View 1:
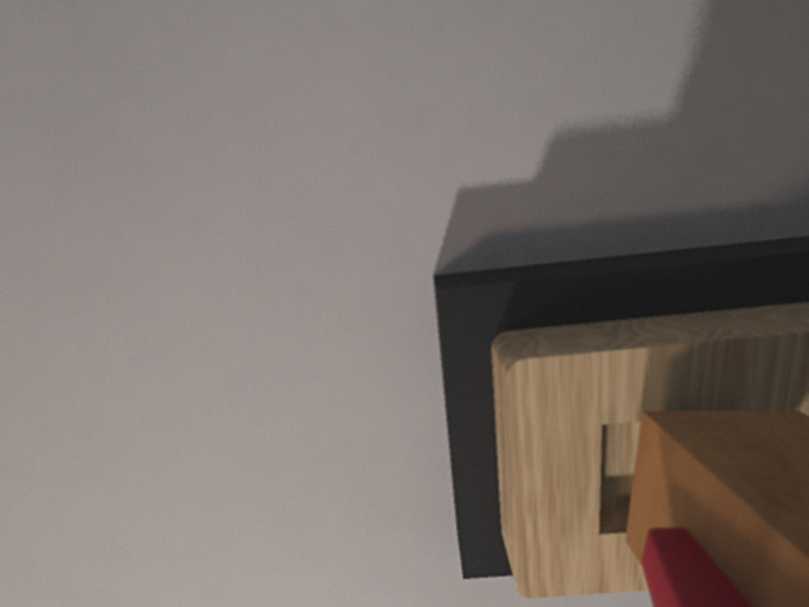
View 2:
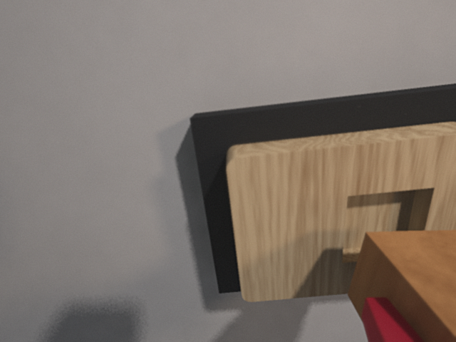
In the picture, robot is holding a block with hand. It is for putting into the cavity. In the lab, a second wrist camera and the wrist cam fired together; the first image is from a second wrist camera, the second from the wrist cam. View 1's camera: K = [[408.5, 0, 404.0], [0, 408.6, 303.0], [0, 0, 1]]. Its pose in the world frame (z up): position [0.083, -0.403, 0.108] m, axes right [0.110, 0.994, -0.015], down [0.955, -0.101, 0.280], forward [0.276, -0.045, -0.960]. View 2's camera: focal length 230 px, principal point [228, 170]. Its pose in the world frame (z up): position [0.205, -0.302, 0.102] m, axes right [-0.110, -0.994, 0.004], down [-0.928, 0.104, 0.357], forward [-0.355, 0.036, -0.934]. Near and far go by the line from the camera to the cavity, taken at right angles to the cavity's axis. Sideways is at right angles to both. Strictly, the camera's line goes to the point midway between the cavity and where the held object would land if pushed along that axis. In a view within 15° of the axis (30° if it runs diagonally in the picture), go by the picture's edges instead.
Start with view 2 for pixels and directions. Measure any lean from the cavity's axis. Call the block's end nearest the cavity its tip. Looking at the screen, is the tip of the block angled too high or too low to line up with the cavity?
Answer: Too high
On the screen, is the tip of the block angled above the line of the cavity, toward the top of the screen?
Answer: Yes
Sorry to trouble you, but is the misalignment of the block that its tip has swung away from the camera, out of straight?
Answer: No
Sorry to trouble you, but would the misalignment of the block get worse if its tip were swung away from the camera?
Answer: No
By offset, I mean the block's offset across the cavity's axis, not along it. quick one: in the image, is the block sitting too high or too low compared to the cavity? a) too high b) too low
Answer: b
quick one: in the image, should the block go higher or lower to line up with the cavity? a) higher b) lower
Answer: a
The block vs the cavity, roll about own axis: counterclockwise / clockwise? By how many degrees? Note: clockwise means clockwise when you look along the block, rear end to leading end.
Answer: Clockwise, 5.4 deg
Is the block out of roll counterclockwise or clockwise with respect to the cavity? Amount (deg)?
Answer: Clockwise, 5.4 deg
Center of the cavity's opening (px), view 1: [667, 476]
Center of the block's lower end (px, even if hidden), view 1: [706, 476]
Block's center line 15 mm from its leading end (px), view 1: [773, 538]
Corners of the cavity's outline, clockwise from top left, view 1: [601, 424], [744, 412], [728, 525], [598, 534]
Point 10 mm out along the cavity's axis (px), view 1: [698, 511]
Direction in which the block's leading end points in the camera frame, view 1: [0.03, -0.22, 0.97]
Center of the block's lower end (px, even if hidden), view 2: [396, 263]
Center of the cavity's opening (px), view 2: [385, 227]
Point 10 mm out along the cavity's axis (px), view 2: [405, 246]
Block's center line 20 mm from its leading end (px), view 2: [449, 323]
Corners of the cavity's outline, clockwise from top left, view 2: [347, 196], [434, 187], [418, 256], [342, 262]
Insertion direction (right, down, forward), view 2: [0.00, -0.36, 0.93]
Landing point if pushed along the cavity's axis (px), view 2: [379, 245]
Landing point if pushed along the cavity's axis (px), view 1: [675, 446]
